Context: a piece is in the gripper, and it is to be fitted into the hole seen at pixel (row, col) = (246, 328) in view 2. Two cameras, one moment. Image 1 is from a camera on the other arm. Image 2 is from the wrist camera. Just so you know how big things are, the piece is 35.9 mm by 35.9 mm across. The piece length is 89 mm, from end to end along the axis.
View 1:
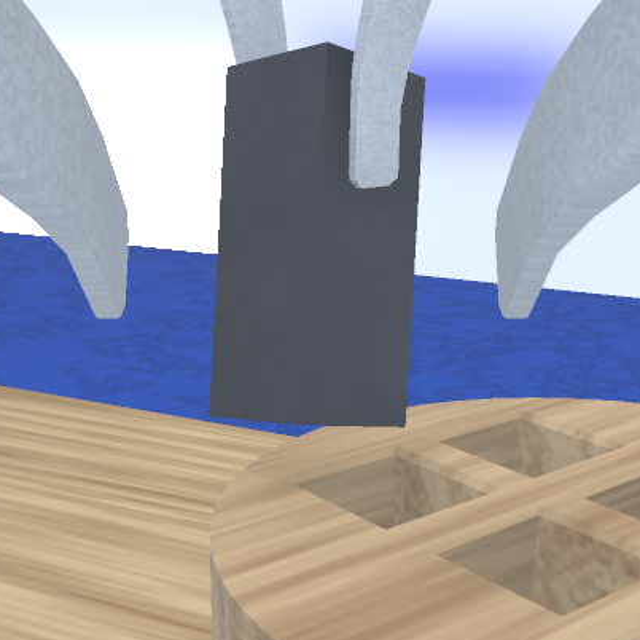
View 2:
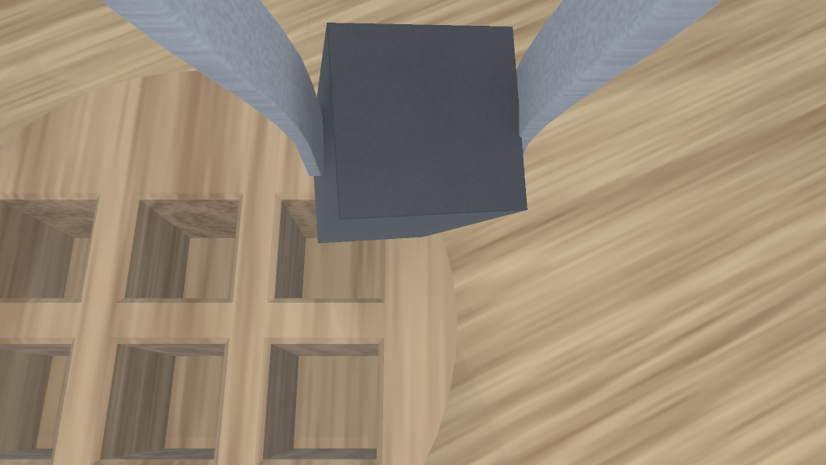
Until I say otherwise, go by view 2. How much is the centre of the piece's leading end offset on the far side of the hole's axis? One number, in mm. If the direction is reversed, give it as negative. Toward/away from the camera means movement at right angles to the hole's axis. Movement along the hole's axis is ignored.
10.1
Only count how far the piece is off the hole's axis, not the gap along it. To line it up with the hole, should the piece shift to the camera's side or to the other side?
the camera's side
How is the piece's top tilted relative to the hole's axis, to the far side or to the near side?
Near side
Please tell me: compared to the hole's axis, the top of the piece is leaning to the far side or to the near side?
Near side
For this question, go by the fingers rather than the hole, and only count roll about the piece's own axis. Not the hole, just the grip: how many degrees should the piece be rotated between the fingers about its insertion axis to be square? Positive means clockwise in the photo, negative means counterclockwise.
4°
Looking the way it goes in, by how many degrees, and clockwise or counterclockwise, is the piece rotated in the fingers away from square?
It's rotated 4° counterclockwise away from square.
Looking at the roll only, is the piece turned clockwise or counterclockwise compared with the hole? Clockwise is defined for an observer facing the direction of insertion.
Counterclockwise
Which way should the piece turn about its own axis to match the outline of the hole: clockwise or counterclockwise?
Clockwise
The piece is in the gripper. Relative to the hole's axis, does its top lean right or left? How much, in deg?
Right, 7°
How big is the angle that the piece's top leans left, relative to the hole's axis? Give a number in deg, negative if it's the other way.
-7
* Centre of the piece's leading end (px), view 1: [307, 422]
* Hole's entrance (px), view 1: [390, 483]
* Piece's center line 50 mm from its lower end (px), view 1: [317, 227]
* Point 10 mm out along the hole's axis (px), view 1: [392, 447]
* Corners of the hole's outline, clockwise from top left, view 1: [291, 478], [394, 448], [492, 488], [386, 524]
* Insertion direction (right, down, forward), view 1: [-0.01, 0.94, 0.34]
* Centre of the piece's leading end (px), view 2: [367, 187]
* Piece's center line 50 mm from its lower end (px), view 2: [393, 159]
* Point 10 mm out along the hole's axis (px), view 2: [324, 238]
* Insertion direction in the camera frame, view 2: [0.00, 0.30, 0.96]
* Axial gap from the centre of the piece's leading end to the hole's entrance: 16.2 mm
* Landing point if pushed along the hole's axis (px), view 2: [371, 204]
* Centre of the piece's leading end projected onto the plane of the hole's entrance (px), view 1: [306, 480]
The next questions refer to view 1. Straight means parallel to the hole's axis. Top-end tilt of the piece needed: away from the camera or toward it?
The top end needs tilting 18° toward the camera.
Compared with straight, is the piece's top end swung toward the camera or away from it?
The top end is swung away from the camera.
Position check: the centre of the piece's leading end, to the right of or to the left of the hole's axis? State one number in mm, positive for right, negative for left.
-22.1
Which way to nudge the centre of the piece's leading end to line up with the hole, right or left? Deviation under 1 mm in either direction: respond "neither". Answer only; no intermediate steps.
Right
